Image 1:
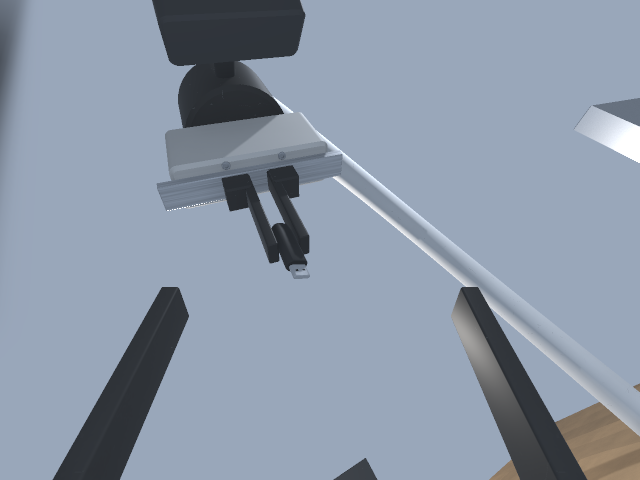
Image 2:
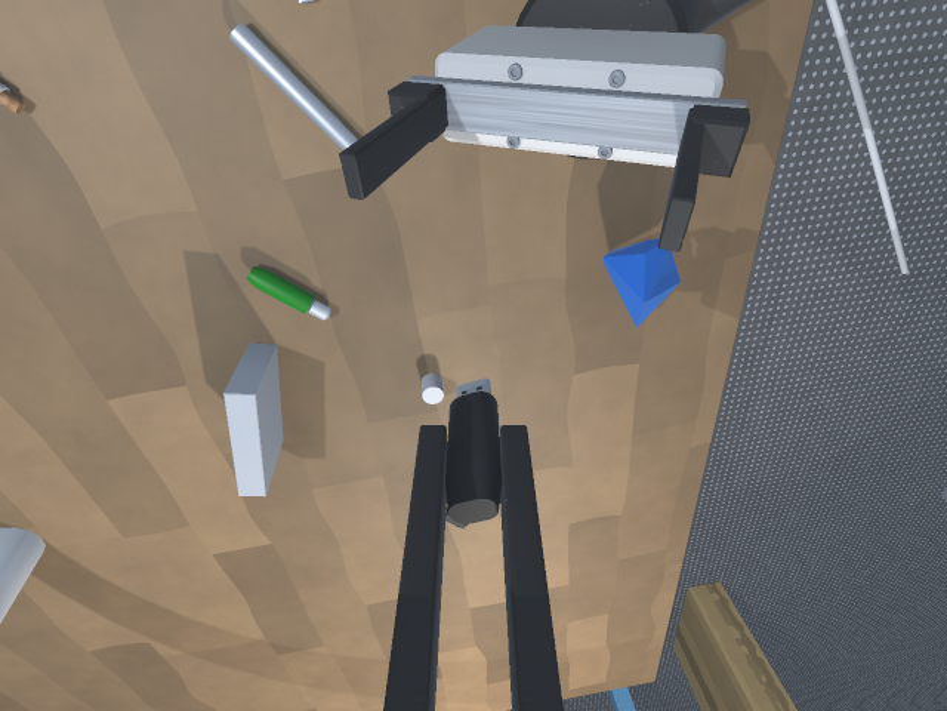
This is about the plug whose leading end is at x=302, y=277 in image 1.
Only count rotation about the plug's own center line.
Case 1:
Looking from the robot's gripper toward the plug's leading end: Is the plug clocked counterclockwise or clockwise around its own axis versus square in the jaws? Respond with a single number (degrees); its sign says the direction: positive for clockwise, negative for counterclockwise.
-20.1
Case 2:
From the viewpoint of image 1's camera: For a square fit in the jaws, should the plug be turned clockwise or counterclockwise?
counterclockwise
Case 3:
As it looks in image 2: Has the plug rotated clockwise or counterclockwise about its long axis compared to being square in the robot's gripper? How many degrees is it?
counterclockwise, 20.1°
